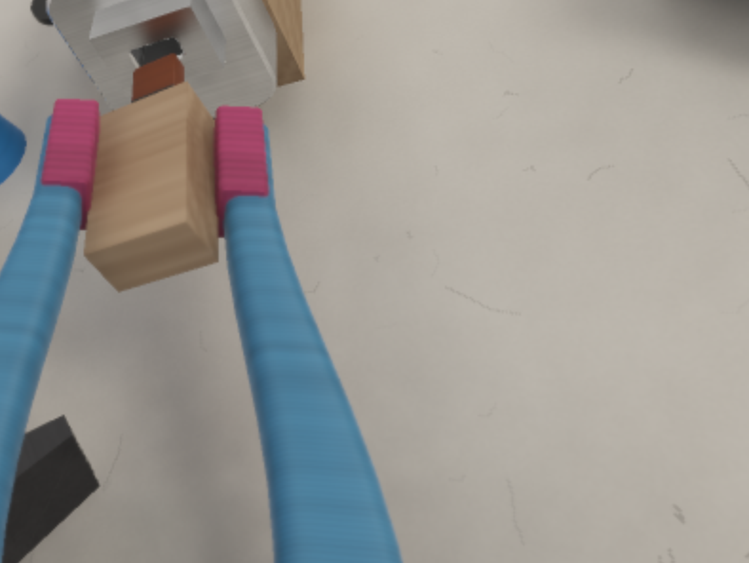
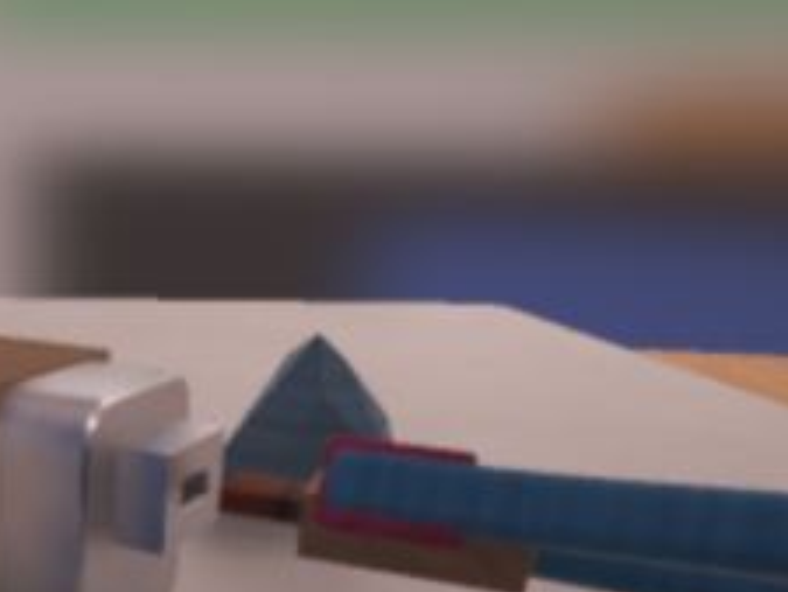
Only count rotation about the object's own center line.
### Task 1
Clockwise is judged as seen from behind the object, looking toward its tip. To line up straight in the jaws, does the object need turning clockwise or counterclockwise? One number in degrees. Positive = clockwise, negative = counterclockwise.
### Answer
31
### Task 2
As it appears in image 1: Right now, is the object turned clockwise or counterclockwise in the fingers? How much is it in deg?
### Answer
31° counterclockwise
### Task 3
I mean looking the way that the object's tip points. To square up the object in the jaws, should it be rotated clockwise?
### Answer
Yes
